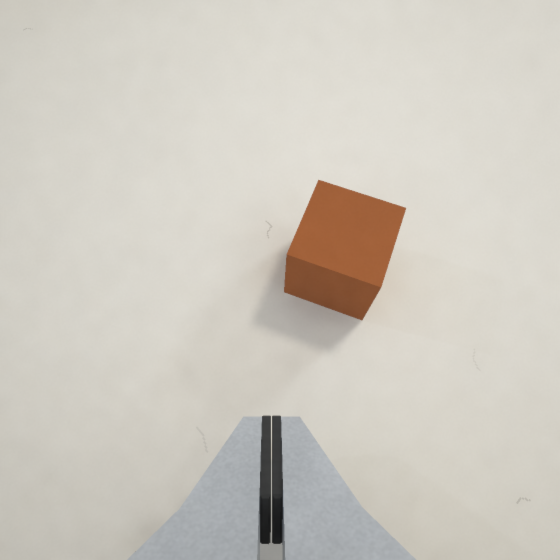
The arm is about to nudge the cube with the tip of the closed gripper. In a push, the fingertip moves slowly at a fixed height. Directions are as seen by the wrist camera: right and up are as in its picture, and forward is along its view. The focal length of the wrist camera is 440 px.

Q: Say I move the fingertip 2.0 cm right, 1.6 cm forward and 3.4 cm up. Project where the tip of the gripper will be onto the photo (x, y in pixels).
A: (349, 285)

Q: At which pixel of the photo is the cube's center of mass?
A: (341, 252)

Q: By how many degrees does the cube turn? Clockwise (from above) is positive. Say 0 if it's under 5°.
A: -21

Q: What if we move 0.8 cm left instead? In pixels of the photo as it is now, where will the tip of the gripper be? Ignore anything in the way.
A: (238, 436)

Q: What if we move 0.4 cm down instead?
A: (271, 452)

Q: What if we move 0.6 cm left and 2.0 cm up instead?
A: (246, 349)
